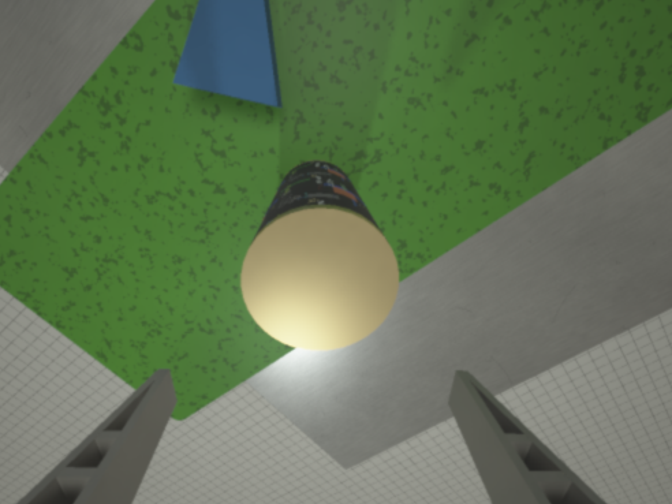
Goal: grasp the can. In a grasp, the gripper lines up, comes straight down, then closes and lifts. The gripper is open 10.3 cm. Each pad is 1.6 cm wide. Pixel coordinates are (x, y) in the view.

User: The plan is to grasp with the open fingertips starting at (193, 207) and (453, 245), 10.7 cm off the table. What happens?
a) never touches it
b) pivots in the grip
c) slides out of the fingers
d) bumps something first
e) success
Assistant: e
